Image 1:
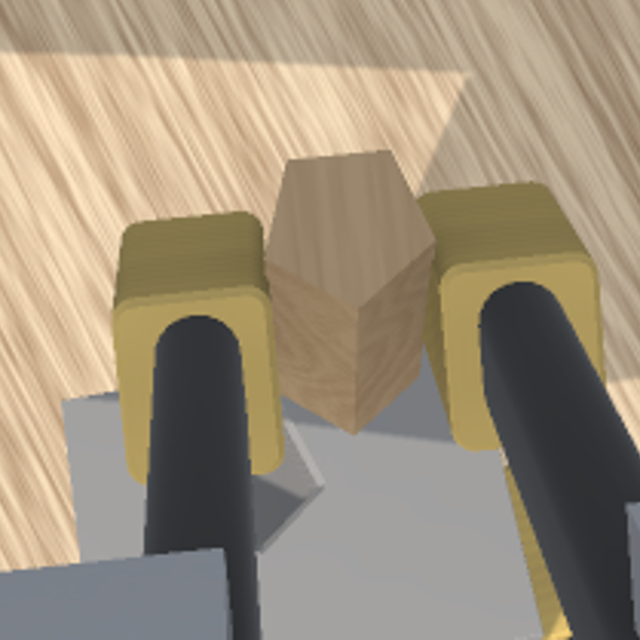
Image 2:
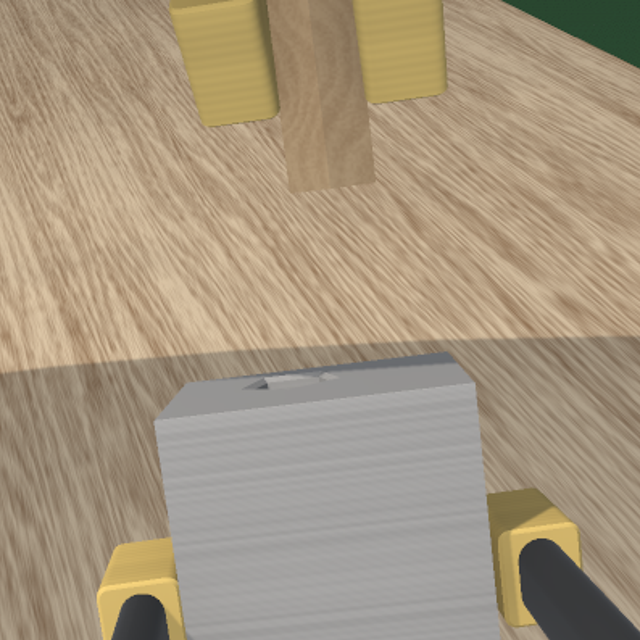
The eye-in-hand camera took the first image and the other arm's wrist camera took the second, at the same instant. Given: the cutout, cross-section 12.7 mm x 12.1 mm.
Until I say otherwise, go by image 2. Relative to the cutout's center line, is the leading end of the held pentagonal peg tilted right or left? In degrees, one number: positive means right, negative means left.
0

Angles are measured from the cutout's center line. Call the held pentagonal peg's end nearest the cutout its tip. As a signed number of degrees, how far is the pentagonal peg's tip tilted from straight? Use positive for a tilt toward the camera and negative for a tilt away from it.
-2°

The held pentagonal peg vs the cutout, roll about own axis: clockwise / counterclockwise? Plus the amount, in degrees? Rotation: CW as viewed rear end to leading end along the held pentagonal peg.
5° clockwise

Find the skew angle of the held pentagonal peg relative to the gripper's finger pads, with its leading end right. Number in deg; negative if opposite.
0

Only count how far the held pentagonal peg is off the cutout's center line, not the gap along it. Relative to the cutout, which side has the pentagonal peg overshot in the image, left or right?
Right

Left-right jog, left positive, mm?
10 mm
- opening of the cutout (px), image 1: (249, 475)
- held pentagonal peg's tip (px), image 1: (345, 361)
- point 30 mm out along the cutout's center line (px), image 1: (233, 369)
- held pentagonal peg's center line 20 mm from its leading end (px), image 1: (346, 281)
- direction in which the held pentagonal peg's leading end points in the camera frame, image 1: [0.02, 0.51, 0.86]
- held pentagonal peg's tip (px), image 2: (333, 187)
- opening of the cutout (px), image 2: (291, 380)
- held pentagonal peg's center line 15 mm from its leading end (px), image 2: (320, 78)
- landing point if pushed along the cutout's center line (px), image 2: (355, 373)
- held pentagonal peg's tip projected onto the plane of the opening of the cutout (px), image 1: (345, 456)
